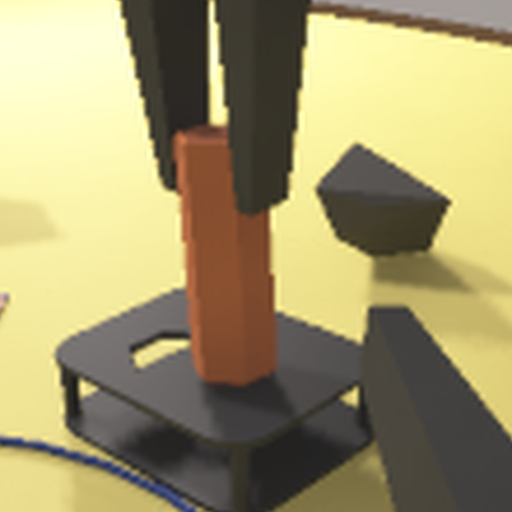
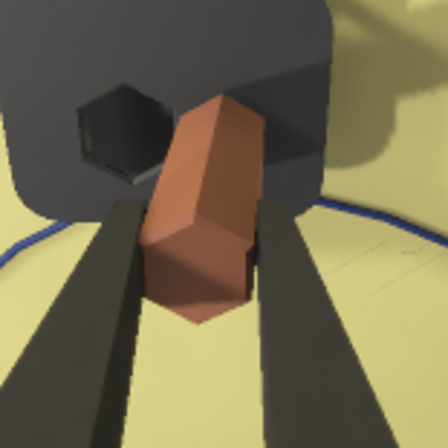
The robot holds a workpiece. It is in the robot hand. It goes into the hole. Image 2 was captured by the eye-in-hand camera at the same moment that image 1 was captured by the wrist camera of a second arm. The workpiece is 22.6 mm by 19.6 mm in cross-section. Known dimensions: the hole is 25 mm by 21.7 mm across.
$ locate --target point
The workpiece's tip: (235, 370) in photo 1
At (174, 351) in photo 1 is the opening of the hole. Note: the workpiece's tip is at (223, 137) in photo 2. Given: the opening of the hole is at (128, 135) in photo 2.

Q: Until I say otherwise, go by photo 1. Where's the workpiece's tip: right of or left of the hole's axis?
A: right

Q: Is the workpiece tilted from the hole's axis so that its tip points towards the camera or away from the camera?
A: towards

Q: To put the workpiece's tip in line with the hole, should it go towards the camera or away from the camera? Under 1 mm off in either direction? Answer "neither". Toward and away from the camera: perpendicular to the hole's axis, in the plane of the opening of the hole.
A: away

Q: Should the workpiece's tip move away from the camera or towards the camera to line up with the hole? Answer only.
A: away

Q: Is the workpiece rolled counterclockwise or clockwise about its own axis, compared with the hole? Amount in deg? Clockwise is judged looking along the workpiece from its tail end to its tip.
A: 0°
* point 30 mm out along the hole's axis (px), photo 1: (166, 249)
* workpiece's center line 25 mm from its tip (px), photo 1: (229, 278)
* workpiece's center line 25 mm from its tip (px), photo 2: (214, 182)
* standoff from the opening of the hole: 2.2 mm
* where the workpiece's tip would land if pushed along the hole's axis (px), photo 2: (223, 134)
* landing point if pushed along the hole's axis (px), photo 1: (235, 377)

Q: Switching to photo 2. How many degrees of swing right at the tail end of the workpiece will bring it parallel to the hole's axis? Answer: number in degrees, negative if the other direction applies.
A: 4

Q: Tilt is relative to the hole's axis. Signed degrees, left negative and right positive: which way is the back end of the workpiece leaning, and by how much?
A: -4°

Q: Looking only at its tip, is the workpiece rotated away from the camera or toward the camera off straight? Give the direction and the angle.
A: Away from the camera, 2°

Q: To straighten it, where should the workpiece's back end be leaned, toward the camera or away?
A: It should be leaned away from the camera.
